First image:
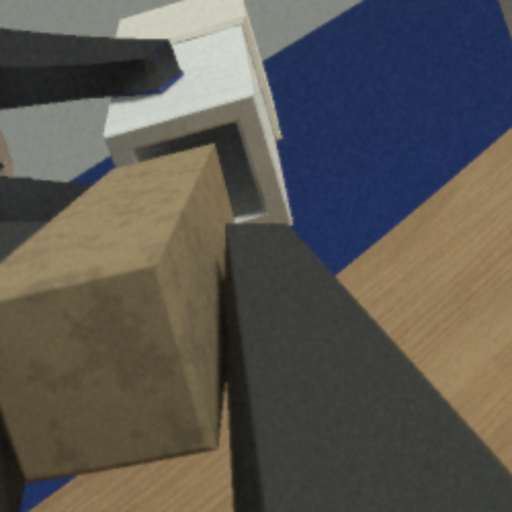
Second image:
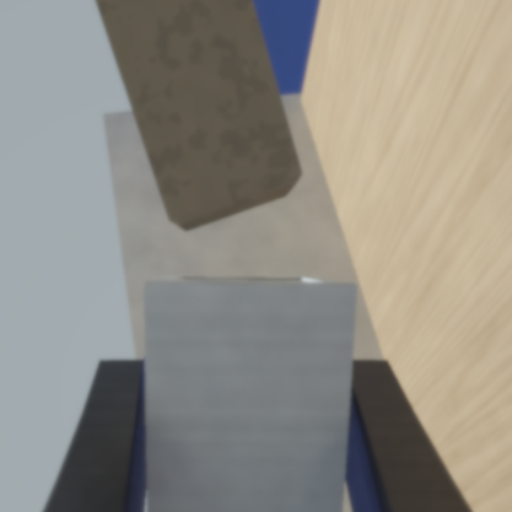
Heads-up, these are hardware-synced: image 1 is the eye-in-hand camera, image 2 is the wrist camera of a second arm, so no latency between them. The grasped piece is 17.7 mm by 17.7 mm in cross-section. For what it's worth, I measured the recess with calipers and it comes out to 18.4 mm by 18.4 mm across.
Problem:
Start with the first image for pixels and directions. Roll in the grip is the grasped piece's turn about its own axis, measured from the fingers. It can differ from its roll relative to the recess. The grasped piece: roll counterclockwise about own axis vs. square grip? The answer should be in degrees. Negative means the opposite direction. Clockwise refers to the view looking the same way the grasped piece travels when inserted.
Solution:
+14.8

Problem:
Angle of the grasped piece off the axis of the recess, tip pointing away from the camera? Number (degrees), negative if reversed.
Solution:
+18.6

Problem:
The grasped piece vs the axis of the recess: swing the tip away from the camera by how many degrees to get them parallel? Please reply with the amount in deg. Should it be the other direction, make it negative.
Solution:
-18.6

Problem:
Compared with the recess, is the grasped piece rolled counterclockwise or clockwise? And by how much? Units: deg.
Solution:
1.7° clockwise

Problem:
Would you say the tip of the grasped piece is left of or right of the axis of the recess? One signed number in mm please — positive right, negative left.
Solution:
-4.1

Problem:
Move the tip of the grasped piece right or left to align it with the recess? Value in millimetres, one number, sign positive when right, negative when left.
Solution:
+4.1

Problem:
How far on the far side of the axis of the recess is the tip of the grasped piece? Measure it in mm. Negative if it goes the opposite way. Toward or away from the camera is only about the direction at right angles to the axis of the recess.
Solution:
-0.5
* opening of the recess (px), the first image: (200, 182)
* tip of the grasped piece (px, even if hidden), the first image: (177, 206)
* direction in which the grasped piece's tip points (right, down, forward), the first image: [0.08, -0.15, 0.98]
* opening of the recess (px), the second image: (244, 278)
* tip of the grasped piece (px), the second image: (236, 209)
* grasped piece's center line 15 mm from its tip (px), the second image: (202, 100)
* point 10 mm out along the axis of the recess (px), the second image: (246, 209)
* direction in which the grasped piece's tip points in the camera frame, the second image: [0.32, 0.93, 0.19]
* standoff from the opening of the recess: 9.6 mm
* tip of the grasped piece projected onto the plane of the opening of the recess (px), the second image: (234, 279)
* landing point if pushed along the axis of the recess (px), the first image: (177, 180)
